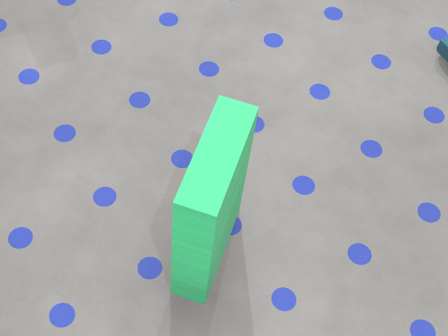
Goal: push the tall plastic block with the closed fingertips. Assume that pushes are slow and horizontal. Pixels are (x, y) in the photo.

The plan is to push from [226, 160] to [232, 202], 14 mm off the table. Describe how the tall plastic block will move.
It slides, and turns clockwise by about 10° (seen from above).
